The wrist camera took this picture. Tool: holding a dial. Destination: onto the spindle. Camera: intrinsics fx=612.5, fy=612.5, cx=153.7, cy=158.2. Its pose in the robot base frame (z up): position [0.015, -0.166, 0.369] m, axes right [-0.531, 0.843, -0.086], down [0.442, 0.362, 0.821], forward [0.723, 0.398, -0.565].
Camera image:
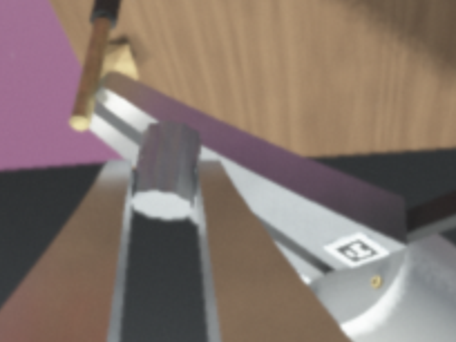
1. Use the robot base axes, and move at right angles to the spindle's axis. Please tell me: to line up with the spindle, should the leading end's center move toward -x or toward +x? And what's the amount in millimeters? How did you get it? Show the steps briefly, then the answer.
Move to the right ≈ -29.4 mm, along [-0.41, 0.91, 0.02]
Move further from the camera ≈ 11.6 mm, along [0.91, 0.41, 0.01]
x: -29.4 × -0.41 + 11.6 × 0.91 = 22.6 mm
Answer: 22.6 mm +x
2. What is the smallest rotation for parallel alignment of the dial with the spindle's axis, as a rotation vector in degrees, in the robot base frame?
[1, -7, 0]
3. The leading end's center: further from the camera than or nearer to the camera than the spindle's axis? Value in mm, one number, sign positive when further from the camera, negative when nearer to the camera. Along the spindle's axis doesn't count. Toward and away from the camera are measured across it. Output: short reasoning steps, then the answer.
Leading end at (172, 136), spindle at (79, 126)
Gap along the axis ≈ 6.8 mm
Pushed straight on, it lands at (174, 119)
Its miss has a component of 22.5 px nearer to the camera
Scale that way ≈ 1.94 px/mm
Offset = 22.5 / 1.94 = 11.6 mm
Answer: -11.6
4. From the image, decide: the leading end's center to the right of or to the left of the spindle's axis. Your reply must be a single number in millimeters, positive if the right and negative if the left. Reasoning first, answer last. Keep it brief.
Leading end at (172, 136), spindle at (79, 126)
Gap along the axis ≈ 6.8 mm
Pushed straight on, it lands at (174, 119)
Its miss has a component of 92.2 px to the right
Scale that way ≈ 3.14 px/mm
Offset = 92.2 / 3.14 = 29.4 mm
Answer: +29.4
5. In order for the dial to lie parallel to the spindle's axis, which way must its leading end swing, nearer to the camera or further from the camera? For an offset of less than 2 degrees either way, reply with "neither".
Further
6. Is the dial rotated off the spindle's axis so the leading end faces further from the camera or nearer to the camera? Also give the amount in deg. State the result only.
7 degrees nearer
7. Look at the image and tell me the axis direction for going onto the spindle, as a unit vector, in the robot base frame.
[0.00, 0.03, -1.00]
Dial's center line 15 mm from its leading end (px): (165, 180)
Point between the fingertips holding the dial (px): (164, 173)
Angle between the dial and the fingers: 37 degrees
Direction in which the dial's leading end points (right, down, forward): [0.15, -0.86, 0.48]
